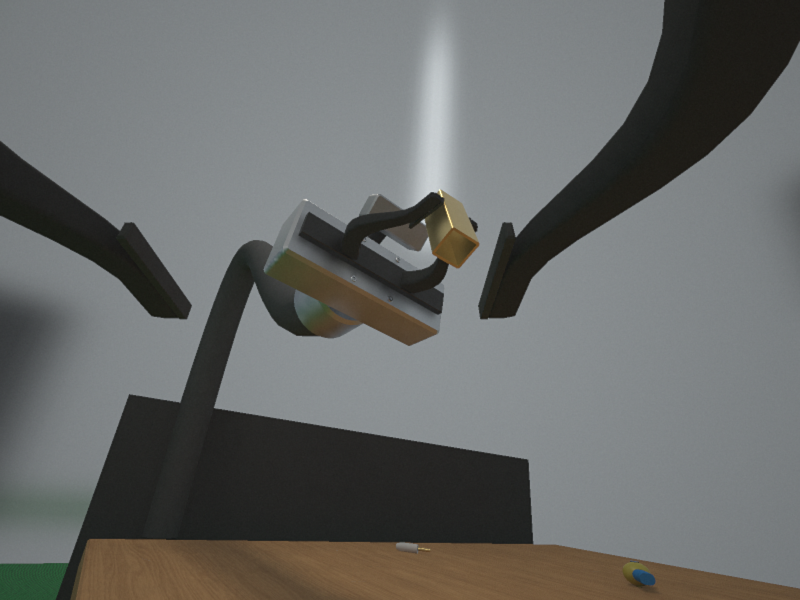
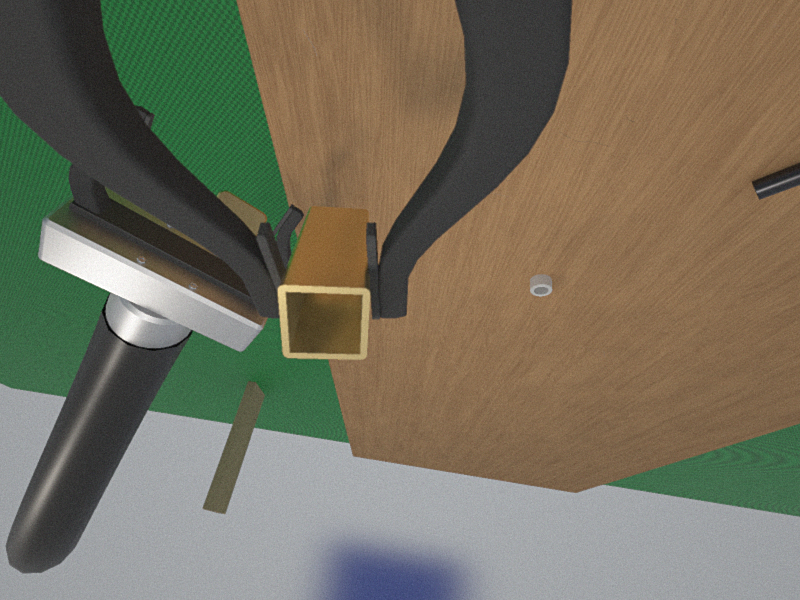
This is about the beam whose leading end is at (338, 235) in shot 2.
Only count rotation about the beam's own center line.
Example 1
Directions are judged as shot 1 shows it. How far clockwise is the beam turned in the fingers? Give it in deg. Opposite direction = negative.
-4
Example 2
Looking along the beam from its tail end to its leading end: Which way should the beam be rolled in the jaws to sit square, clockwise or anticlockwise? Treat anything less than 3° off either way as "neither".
Anticlockwise
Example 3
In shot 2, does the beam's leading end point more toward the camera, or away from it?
Away
